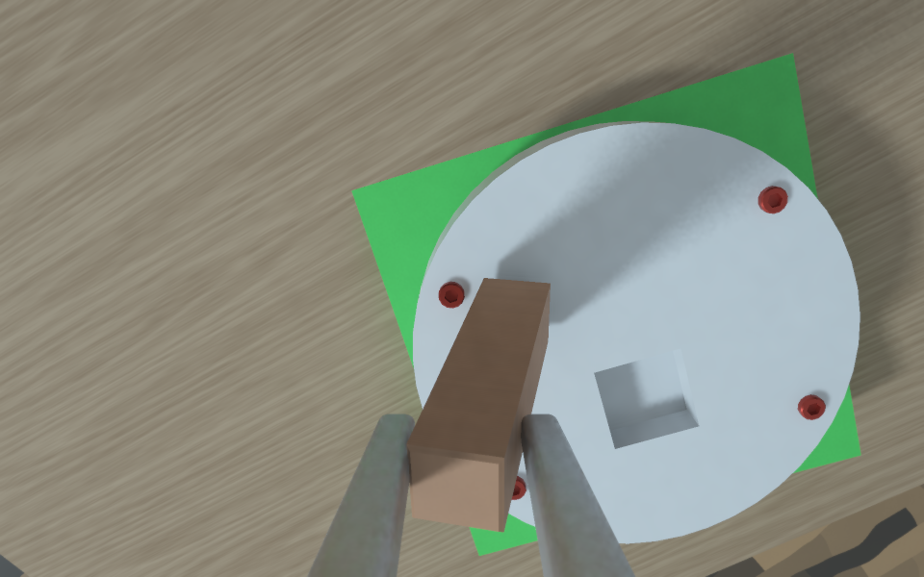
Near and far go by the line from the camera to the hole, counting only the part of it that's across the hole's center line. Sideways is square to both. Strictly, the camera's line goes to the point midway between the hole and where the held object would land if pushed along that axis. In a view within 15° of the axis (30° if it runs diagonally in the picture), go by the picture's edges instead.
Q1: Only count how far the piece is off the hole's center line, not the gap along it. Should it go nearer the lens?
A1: No
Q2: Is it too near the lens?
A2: Yes
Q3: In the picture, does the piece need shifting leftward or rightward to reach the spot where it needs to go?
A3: It needs shifting rightward.
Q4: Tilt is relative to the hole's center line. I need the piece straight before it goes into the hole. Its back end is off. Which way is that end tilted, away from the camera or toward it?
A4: Away from the camera.
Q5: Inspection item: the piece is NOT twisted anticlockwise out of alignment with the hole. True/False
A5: True
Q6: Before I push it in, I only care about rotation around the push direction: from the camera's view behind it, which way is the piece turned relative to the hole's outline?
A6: Clockwise
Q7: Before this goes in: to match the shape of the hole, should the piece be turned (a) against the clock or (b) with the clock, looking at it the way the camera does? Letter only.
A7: a
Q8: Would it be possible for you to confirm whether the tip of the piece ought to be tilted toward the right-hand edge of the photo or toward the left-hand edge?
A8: It ought to be tilted toward the left-hand edge.
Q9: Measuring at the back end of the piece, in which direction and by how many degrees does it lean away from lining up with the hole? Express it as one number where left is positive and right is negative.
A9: +17°
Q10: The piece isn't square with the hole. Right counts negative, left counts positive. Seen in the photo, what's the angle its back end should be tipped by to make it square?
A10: -17°
